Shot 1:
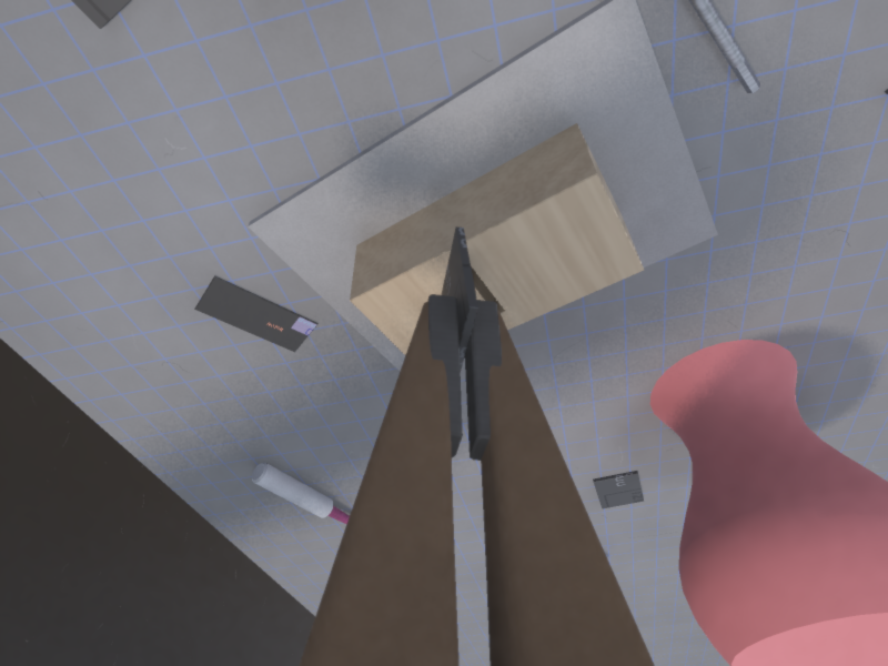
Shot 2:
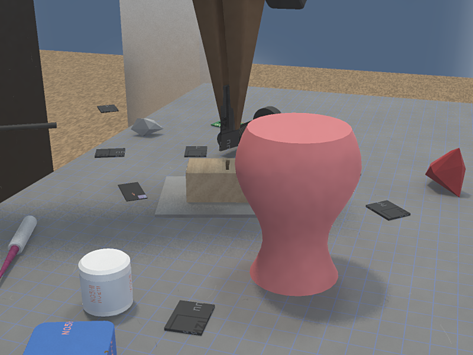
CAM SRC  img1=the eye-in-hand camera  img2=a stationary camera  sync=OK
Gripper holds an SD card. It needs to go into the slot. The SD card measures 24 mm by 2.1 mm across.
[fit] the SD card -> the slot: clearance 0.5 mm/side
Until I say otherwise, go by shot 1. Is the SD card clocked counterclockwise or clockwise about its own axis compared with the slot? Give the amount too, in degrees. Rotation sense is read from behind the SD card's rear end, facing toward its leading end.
Clockwise, 41.9 degrees
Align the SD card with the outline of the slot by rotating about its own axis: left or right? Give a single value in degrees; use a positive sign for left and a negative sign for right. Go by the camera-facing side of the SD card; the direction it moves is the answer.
41.9
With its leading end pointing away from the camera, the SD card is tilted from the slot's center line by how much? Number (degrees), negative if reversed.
1.4
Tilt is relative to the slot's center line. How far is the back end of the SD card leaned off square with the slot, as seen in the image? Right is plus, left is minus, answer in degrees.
3.2°
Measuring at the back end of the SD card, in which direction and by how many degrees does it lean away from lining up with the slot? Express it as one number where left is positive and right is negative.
-3.2°
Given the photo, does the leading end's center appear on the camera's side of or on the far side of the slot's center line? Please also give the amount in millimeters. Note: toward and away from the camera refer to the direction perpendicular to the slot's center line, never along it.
Camera's side, 17.7 mm
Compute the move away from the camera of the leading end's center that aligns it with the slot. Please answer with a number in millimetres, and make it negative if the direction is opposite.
17.7
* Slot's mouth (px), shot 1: [481, 288]
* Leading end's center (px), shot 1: [451, 263]
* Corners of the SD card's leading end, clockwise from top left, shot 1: [455, 226], [463, 227], [447, 297], [440, 297]
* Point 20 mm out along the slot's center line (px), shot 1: [486, 335]
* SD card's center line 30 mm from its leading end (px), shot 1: [462, 340]
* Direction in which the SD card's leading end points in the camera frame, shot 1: [-0.08, -0.69, 0.72]
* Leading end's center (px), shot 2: [228, 148]
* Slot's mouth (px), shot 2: [227, 164]
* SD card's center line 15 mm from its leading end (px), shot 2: [229, 133]
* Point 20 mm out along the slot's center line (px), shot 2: [227, 144]
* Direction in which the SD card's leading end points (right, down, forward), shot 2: [-0.06, 0.93, 0.37]
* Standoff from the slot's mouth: 9.0 mm
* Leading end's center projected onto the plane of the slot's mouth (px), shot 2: [228, 157]
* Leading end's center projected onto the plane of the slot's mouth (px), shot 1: [450, 243]
